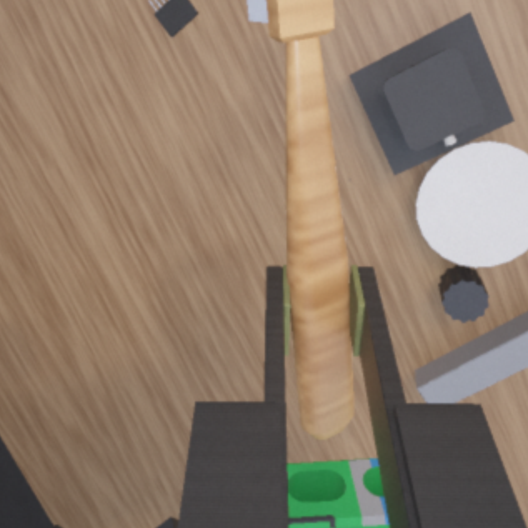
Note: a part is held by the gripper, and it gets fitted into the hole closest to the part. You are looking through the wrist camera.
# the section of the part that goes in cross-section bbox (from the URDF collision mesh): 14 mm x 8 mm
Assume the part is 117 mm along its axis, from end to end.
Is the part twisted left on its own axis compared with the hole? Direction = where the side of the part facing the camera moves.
No
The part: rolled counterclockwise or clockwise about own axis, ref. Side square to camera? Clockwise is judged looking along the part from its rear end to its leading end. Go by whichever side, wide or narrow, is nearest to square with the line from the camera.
Counterclockwise
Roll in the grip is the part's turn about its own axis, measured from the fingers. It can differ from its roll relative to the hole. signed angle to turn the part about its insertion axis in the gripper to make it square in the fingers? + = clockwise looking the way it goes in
+29°
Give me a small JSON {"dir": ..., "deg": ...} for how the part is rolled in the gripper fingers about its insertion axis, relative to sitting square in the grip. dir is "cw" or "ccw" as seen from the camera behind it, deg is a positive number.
{"dir": "ccw", "deg": 29}
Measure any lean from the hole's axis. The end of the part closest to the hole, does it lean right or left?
It leans right.
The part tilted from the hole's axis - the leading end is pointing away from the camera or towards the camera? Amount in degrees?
Towards, 5°
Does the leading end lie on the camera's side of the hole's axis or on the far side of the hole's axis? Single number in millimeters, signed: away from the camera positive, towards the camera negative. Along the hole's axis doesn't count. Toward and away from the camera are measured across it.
0
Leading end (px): (328, 429)
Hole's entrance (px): (316, 485)
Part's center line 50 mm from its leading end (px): (316, 247)
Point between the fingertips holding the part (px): (318, 289)
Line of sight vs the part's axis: 47°
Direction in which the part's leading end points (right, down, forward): [0.10, 0.88, 0.46]
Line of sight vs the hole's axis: 37°
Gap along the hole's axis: 21 mm
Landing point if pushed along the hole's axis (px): (323, 485)
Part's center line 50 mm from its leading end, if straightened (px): (344, 258)
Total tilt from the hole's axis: 8°
